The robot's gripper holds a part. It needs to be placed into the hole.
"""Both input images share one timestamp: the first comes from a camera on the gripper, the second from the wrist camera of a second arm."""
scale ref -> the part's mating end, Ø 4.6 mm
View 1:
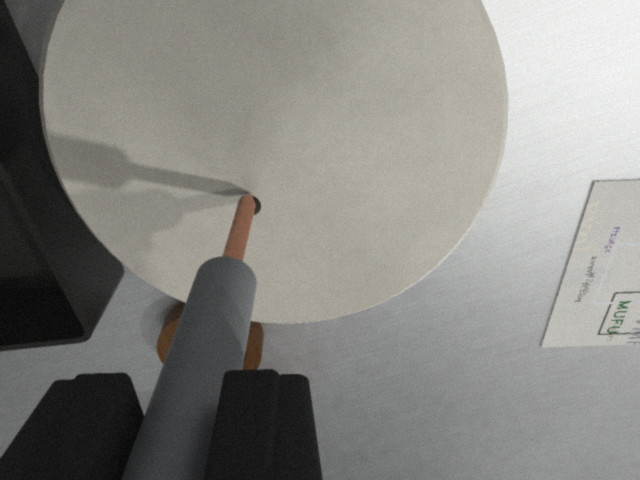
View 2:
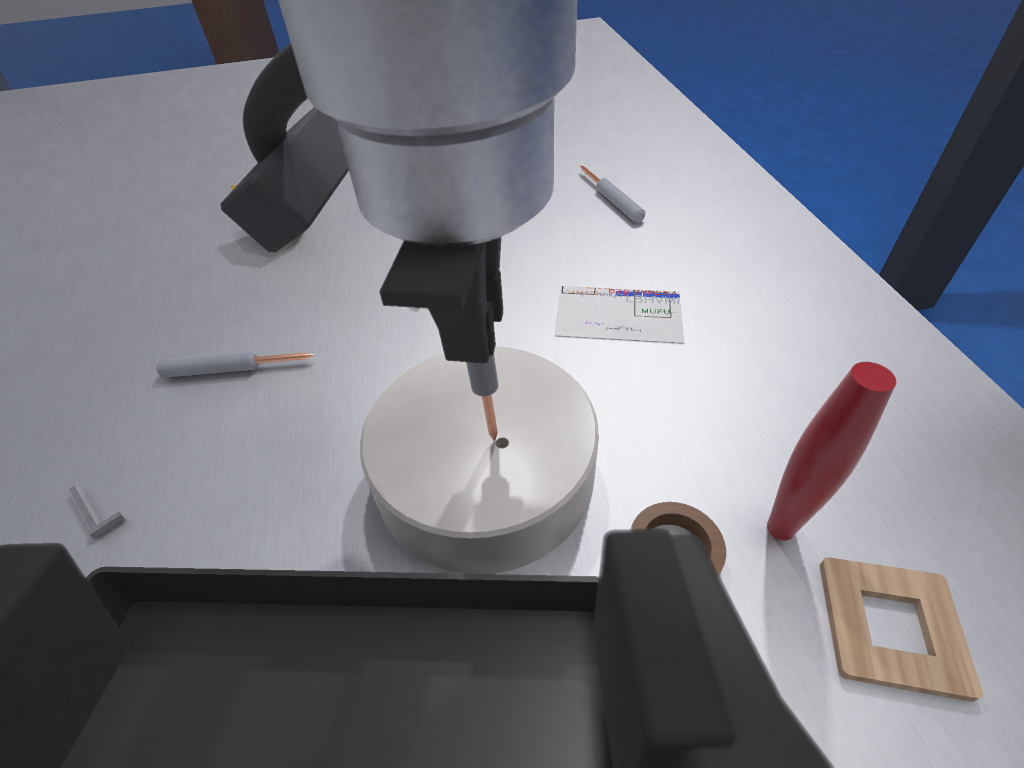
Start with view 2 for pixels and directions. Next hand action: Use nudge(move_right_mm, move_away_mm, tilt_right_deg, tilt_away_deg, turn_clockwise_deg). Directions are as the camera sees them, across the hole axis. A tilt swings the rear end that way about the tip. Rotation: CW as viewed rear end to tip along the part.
nudge(3.6, -1.6, 2, 0, 0)
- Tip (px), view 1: (249, 193)
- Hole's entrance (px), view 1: (249, 205)
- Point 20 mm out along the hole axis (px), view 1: (240, 245)
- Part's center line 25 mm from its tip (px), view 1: (237, 240)
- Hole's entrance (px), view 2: (502, 442)
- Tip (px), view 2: (494, 440)
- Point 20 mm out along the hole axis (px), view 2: (499, 417)
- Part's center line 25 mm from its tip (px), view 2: (488, 408)
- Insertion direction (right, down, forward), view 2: [0.05, 0.68, 0.73]
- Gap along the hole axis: 0 mm
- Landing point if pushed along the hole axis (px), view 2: (494, 441)
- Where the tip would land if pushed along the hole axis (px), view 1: (249, 193)
